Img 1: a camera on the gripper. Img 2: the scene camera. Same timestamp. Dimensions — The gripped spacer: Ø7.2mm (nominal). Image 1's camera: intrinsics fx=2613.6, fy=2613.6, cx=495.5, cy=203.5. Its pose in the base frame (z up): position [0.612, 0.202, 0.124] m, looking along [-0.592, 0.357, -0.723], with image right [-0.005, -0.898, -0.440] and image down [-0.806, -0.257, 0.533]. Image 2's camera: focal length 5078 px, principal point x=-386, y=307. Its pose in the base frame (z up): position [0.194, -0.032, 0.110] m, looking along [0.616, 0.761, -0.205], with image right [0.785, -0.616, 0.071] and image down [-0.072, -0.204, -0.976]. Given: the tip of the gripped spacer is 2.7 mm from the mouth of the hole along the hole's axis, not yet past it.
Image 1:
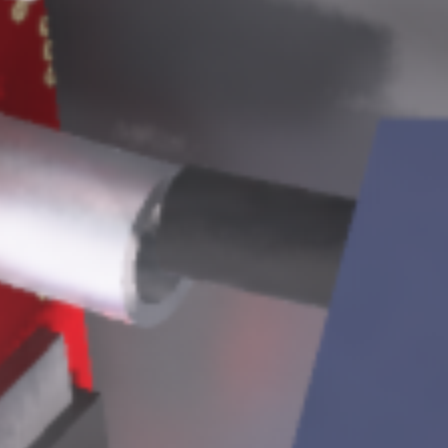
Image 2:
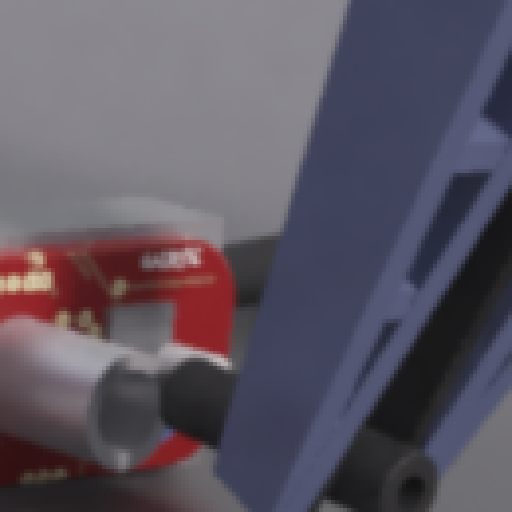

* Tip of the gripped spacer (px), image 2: x=187, y=394

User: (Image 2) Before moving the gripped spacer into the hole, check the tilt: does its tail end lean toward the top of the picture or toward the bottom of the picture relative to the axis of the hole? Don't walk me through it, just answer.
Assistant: Down

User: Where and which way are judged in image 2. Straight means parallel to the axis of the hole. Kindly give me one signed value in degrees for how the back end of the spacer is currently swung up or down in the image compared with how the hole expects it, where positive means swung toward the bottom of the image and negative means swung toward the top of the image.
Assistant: +5°
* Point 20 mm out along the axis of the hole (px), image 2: x=290, y=462

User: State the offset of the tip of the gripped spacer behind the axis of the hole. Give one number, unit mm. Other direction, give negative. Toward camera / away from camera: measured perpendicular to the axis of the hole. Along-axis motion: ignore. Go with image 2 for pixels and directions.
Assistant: 3.7

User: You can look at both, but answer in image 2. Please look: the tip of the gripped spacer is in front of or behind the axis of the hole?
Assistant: Behind
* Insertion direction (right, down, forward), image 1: [-0.90, -0.26, 0.36]
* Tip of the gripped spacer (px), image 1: x=181, y=219
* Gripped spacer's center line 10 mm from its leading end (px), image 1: x=326, y=251

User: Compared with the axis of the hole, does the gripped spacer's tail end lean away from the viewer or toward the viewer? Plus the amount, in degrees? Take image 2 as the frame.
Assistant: 2° away

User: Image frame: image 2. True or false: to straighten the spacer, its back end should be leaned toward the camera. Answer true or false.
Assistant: true
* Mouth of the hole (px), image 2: x=129, y=411
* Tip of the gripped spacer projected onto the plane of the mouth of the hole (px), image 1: x=145, y=208
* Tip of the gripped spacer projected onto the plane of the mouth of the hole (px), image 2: x=166, y=387
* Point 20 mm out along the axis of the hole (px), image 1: x=438, y=332
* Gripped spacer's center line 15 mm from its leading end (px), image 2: x=308, y=447
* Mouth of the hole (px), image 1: x=166, y=248
